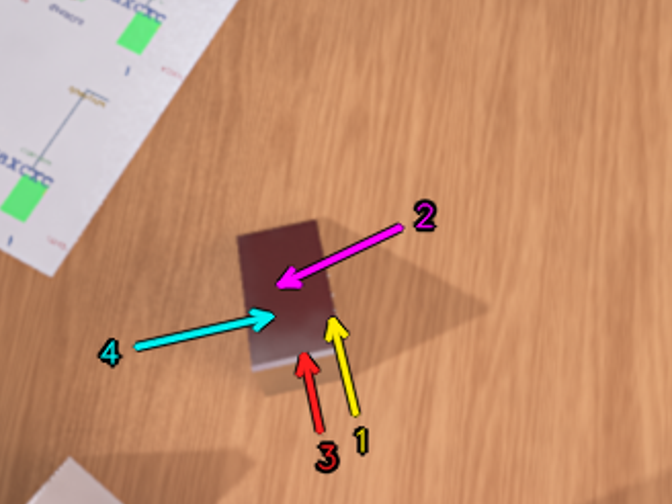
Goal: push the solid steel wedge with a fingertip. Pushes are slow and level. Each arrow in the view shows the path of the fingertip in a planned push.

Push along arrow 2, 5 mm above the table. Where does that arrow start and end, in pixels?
From [399, 227] to [280, 284]

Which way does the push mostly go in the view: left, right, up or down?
left

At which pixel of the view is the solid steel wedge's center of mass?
[293, 319]

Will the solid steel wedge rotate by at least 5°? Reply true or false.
true
